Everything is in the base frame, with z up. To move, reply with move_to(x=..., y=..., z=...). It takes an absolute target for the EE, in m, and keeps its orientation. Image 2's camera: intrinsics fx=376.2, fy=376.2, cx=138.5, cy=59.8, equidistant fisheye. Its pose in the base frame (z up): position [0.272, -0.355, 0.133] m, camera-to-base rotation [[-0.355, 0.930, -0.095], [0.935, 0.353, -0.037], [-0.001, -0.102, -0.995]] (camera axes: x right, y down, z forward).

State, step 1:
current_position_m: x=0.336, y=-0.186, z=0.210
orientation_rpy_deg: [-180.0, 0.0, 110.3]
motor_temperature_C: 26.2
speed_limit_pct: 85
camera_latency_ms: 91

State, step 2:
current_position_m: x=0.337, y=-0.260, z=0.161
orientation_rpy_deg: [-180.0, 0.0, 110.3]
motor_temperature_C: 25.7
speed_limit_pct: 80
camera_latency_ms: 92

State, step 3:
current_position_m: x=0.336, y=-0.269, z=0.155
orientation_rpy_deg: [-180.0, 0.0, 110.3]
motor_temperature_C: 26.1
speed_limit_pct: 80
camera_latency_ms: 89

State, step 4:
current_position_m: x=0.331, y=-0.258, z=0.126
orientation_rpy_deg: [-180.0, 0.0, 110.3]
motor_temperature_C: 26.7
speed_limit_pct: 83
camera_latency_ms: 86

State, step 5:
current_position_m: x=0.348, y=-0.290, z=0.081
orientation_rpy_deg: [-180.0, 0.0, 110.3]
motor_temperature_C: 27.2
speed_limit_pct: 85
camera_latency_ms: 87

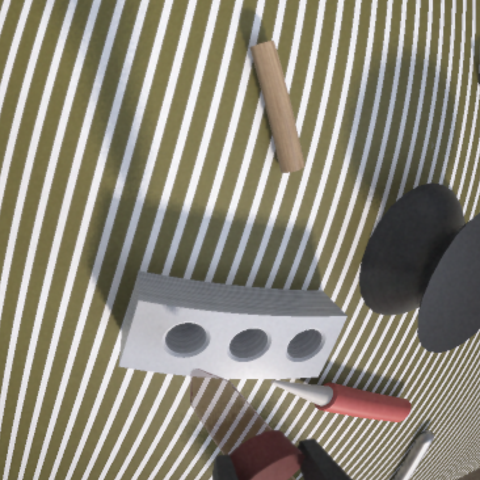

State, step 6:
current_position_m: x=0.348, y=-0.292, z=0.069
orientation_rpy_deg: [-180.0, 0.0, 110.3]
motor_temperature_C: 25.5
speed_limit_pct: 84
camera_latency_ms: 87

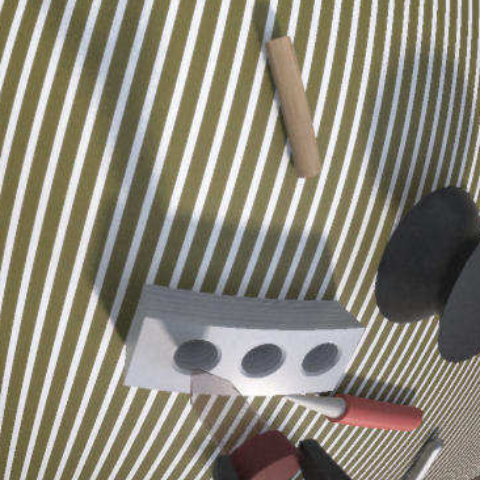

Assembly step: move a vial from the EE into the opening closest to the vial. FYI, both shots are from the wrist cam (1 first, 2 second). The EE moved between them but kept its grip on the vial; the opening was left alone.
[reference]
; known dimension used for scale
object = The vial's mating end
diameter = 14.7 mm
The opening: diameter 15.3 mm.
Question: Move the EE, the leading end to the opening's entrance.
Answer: move_to(x=0.344, y=-0.293, z=0.066)
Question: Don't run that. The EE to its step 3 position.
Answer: move_to(x=0.336, y=-0.269, z=0.155)
